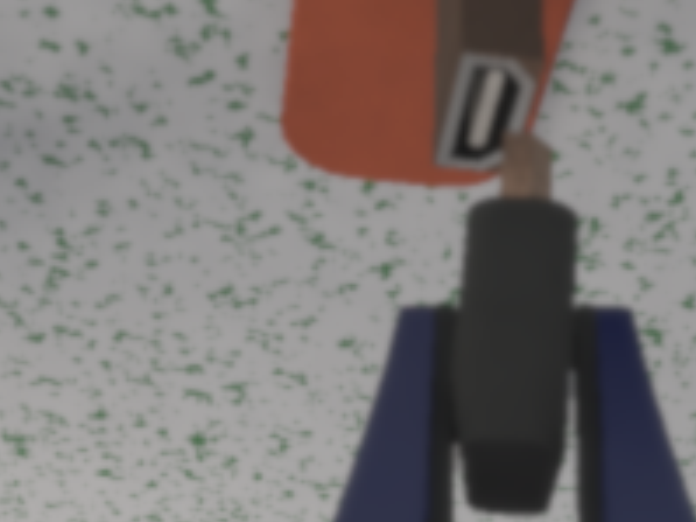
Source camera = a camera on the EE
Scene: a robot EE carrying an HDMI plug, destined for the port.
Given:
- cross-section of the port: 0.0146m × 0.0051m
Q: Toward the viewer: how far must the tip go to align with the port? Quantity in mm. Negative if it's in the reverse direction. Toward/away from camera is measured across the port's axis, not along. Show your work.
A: Tip at (528, 175), port at (486, 116)
Gap along the axis ≈ 7.9 mm
Pushed straight in, it lands at (526, 110)
Its miss has a component of 4.5 px toward the viewer
Scale that way ≈ 6.59 px/mm
Offset = 4.5 / 6.59 = 0.7 mm
=> -0.7
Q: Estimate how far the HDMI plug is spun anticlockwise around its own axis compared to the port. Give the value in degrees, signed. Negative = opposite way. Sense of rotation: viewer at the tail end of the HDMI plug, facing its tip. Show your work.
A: Across its tip, its midline runs from (504, 174) to (552, 176)
Matched to the port, that would run from (505, 171) to (551, 179)
So it's rolled about 11° anticlockwise
=> 11
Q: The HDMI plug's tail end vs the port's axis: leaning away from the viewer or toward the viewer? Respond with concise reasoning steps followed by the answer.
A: If it were straight, the HDMI plug would be seen about 53° from end-on
It's seen about 55° from end-on
Its tail end leans 55 - 53 = 2° away from the viewer, so its tip points toward the viewer
=> Away
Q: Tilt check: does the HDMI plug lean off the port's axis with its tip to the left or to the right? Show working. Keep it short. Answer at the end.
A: Tip at (528, 175)
30 mm back along its center line: (507, 473)
If it were straight, that would be at (537, 468)
The difference has a component of 29.5 px to the left
At about 12.21 px/mm, that's 29.5 / 12.21 = 2.4 mm
Its tail end leans asin(2.4 / 30) = 5° that way, so its tip points to the right
=> Right
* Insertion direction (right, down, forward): [0.00, -0.80, 0.60]
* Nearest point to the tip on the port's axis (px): (486, 180)
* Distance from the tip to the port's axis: 4.0 mm
